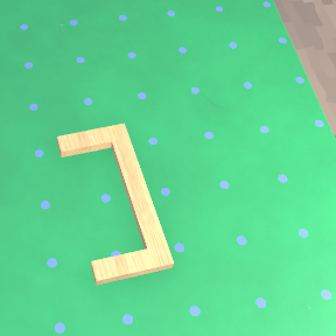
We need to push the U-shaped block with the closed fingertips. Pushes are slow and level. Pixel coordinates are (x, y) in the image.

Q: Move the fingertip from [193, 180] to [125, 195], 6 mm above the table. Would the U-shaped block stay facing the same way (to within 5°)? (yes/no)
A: yes
